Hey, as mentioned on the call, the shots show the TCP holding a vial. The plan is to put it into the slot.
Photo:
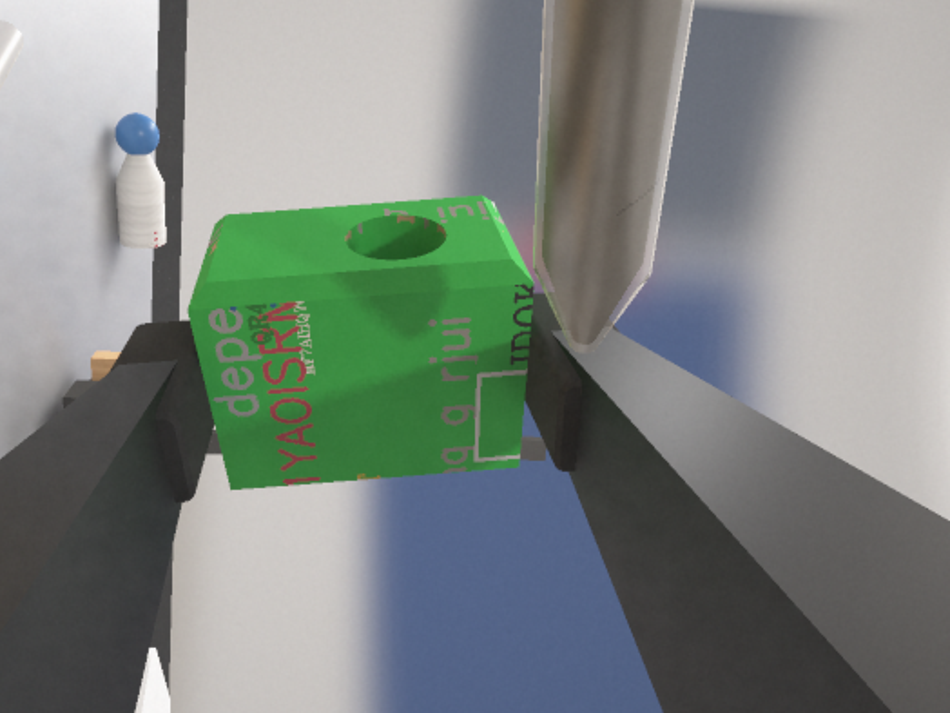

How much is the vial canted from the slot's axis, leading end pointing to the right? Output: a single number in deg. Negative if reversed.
2

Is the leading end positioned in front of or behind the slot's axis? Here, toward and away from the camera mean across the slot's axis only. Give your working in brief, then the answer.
Leading end at [583, 345], slot at [395, 236]
Gap along the axis ≈ 0.2 mm
Pushed straight in, it lands at [582, 347]
Its miss has a component of 105.4 px toward the viewer
Scale that way ≈ 5.05 px/mm
Offset = 105.4 / 5.05 = 20.9 mm
Final answer: in front

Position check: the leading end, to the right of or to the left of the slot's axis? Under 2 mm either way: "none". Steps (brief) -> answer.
Leading end at [583, 345], slot at [395, 236]
Gap along the axis ≈ 0.2 mm
Pushed straight in, it lands at [582, 347]
Its miss has a component of 186.2 px to the right
Scale that way ≈ 10.18 px/mm
Offset = 186.2 / 10.18 = 18.3 mm
Final answer: right
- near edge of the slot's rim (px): [389, 260]
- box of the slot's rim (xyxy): [345, 214, 446, 260]
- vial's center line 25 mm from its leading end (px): [613, 35]
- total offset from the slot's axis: 27.8 mm
